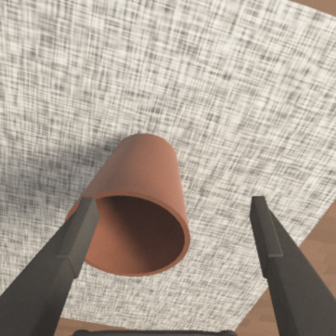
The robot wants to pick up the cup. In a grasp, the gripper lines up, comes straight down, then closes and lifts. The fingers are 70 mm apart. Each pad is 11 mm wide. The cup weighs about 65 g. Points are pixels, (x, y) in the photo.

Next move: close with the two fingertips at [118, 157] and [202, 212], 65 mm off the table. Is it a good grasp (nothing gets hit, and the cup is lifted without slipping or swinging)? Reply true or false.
false
